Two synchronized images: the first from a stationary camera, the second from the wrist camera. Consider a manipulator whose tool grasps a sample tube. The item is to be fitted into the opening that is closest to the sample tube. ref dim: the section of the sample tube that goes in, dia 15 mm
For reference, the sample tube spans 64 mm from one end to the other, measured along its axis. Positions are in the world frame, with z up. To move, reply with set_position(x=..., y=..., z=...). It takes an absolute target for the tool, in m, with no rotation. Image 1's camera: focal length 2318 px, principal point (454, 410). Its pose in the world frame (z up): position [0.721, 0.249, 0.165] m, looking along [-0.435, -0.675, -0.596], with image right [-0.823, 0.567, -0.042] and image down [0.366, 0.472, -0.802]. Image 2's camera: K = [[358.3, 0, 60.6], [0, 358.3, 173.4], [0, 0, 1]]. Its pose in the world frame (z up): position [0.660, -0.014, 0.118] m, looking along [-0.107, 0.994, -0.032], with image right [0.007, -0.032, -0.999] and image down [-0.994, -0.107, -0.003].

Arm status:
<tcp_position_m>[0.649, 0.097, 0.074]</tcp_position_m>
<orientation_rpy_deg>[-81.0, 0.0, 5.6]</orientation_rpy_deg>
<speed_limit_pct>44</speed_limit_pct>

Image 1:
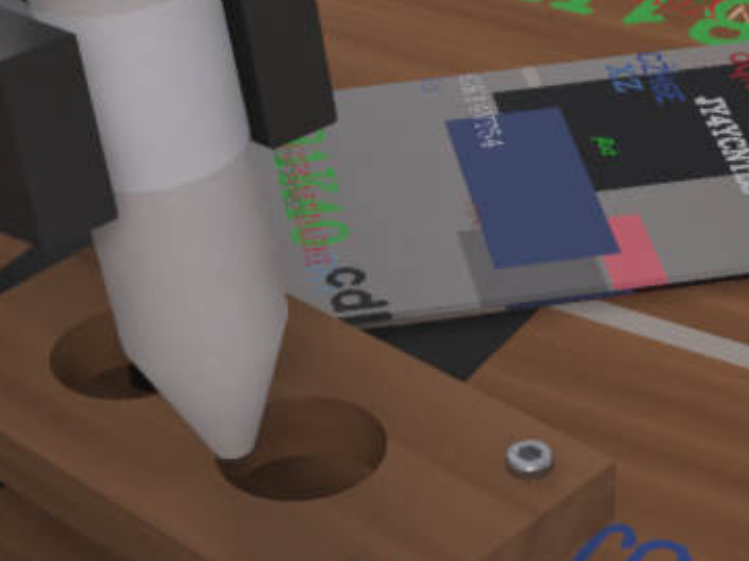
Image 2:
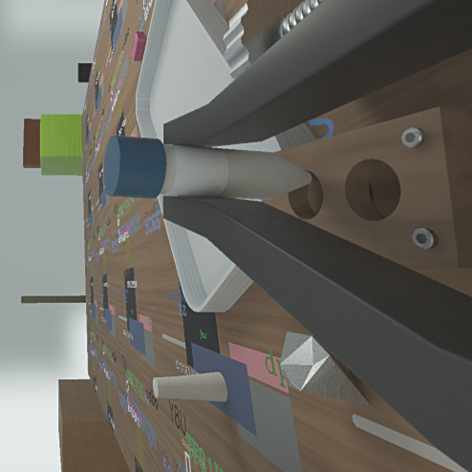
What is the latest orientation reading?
[-81.0, 0.0, 5.6]
